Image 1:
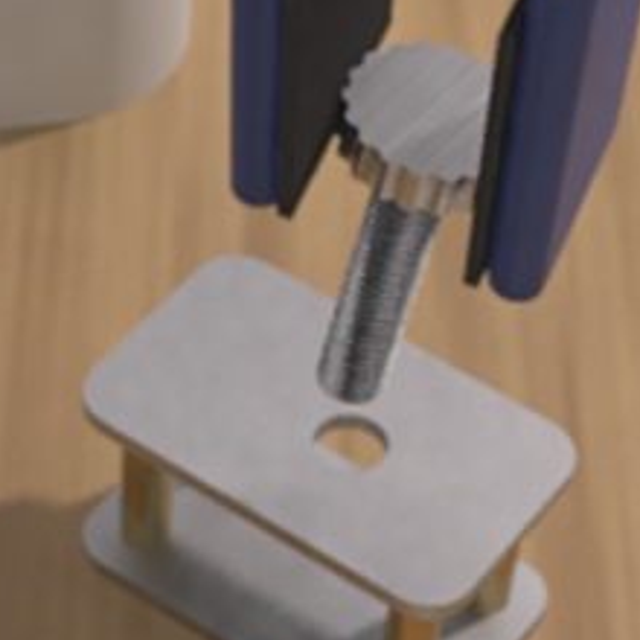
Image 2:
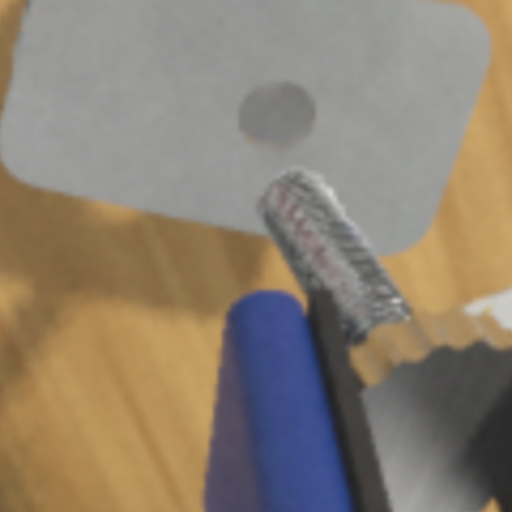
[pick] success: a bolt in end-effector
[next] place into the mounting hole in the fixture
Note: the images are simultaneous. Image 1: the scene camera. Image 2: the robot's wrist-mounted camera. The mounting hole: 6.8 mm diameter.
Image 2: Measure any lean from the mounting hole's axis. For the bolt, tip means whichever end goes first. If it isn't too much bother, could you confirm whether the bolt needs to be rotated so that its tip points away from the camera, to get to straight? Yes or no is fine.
Yes
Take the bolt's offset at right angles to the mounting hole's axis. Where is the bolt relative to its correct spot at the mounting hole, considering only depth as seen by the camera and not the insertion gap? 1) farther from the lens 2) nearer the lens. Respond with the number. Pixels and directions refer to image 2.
1
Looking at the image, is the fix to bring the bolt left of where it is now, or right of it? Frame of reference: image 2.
The fix is to bring it right.
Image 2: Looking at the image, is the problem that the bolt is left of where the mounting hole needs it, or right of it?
It's left of it.
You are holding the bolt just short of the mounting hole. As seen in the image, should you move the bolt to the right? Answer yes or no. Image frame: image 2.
Yes
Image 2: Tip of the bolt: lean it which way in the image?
Right
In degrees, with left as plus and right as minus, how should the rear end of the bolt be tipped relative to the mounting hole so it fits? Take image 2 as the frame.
+7°
